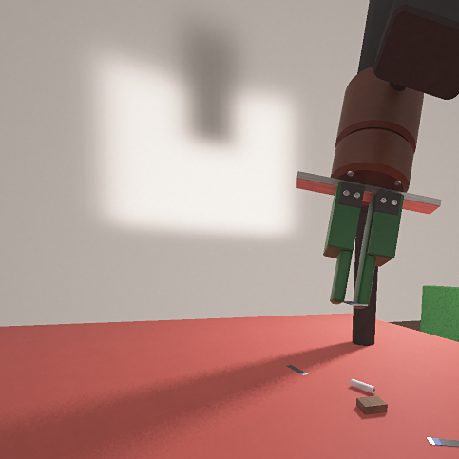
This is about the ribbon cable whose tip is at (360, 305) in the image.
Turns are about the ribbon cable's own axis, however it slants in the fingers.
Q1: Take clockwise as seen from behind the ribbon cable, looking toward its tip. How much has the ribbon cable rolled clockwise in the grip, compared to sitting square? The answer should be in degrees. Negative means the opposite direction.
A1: +10

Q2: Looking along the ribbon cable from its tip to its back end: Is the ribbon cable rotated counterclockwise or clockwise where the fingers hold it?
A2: counterclockwise

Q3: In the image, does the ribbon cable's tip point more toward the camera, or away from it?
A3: toward

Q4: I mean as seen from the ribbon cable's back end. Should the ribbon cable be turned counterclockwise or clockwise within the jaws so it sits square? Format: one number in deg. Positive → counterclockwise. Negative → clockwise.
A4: +10
